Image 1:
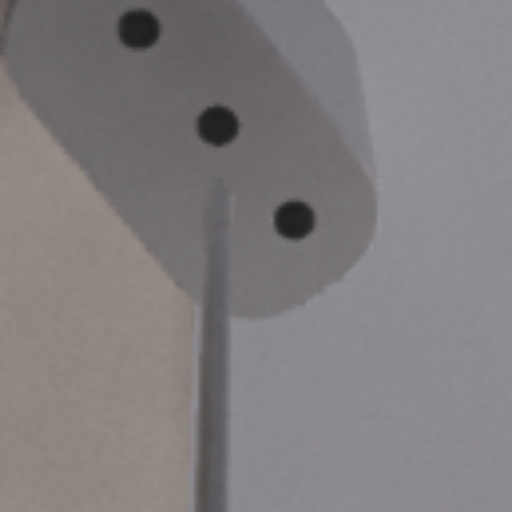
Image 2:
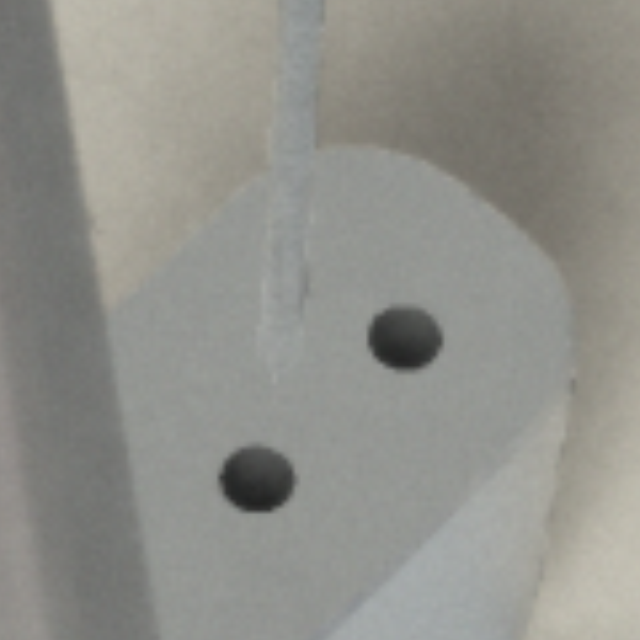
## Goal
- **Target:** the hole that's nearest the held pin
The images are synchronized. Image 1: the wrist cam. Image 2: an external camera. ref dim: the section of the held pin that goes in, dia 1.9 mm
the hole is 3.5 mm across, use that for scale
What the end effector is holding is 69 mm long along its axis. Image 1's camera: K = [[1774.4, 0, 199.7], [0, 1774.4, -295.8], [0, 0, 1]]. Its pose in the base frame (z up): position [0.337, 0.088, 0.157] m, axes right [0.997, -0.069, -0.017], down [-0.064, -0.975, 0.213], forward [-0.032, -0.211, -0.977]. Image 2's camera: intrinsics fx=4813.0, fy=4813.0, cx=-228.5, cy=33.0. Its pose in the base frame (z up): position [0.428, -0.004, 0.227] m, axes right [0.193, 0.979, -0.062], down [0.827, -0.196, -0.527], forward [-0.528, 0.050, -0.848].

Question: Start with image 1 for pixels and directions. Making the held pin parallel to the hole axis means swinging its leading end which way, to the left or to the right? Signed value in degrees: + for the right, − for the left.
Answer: 0
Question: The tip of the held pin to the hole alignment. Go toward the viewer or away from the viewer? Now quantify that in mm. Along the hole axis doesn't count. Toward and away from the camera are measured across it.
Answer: Away, 0.7 mm
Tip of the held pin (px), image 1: (218, 177)
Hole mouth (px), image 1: (217, 126)
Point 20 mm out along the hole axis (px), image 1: (215, 256)
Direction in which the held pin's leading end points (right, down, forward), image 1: [0.02, -0.21, 0.98]
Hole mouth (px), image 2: (257, 479)
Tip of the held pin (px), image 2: (278, 380)
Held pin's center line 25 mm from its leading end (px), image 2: (296, 87)
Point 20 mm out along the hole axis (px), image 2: (268, 269)
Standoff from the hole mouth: 9.9 mm
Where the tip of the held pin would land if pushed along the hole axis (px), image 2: (272, 480)
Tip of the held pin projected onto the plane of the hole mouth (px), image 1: (219, 118)
